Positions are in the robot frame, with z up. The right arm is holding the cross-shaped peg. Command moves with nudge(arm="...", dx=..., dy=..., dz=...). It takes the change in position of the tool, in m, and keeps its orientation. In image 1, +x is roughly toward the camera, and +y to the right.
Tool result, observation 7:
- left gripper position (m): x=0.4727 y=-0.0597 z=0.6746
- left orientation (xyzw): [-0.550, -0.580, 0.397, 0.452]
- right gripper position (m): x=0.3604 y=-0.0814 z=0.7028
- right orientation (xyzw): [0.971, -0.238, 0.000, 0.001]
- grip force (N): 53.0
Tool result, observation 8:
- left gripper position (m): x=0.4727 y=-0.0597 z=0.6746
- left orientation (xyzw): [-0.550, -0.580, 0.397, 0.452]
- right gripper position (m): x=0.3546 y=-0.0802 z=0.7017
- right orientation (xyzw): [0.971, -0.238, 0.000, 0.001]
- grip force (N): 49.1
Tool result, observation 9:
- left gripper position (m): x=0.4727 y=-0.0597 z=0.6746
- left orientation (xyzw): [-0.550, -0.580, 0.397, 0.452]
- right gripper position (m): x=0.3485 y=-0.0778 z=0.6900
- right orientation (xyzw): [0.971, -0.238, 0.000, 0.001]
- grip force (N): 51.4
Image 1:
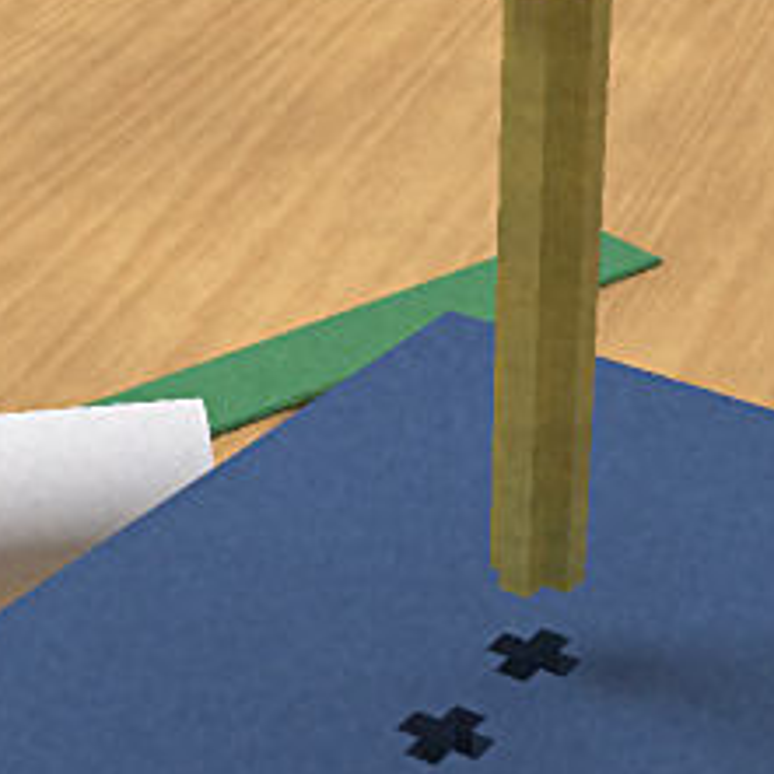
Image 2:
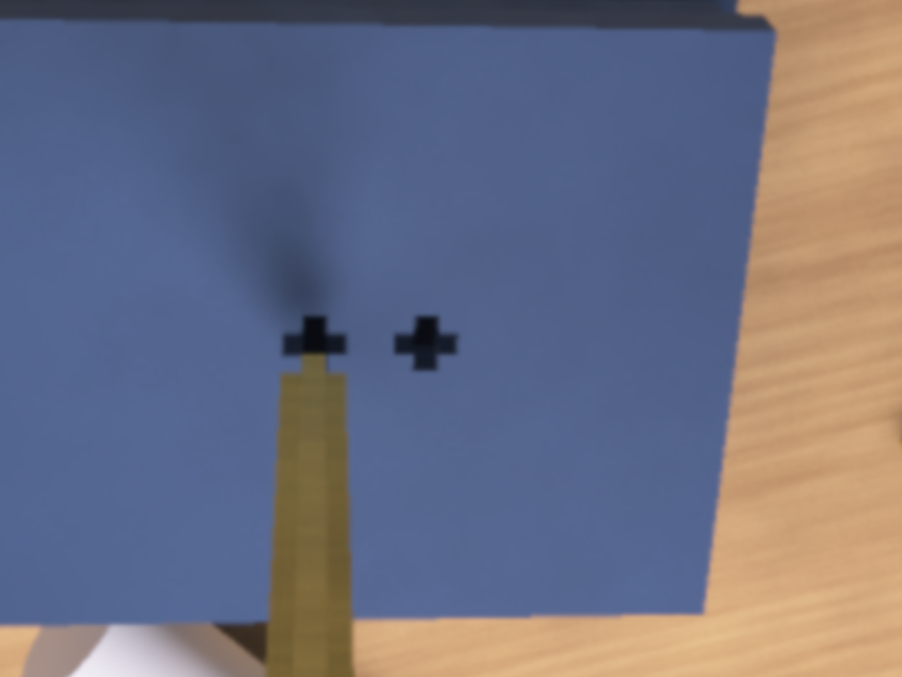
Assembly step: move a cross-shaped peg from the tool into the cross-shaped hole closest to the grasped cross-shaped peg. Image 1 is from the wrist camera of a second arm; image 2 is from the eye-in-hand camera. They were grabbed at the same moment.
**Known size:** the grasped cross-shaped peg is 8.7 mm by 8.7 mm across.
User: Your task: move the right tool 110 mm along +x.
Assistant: nudge(arm="right", dx=0.1100, dy=0.0000, dz=0.0000)
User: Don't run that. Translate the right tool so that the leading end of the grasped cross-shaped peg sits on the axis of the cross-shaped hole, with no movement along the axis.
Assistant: nudge(arm="right", dx=0.0001, dy=-0.0001, dz=0.0000)
